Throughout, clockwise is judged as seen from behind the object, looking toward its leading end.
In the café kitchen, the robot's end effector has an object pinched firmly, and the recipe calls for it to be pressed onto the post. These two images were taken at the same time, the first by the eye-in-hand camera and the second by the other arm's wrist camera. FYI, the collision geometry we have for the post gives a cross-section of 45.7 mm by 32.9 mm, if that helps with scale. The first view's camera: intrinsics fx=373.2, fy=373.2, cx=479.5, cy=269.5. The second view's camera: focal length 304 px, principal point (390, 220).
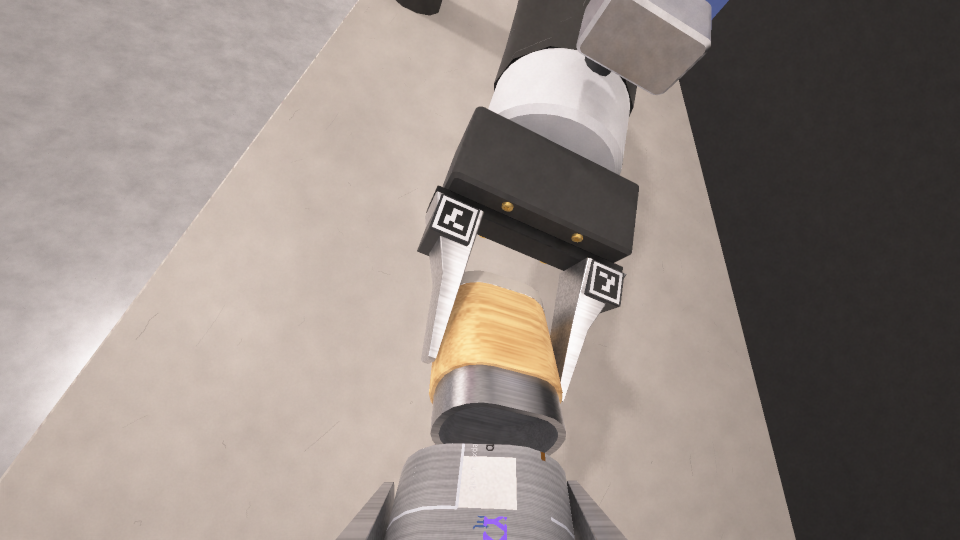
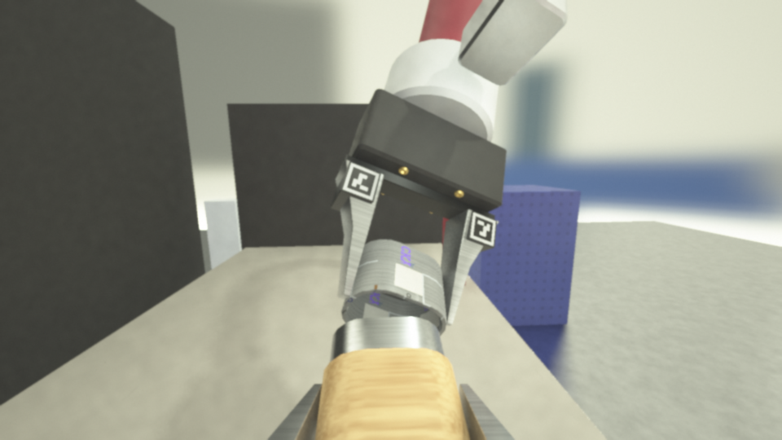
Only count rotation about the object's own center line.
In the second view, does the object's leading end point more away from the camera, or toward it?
toward

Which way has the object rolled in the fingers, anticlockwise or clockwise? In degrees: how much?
3 deg anticlockwise
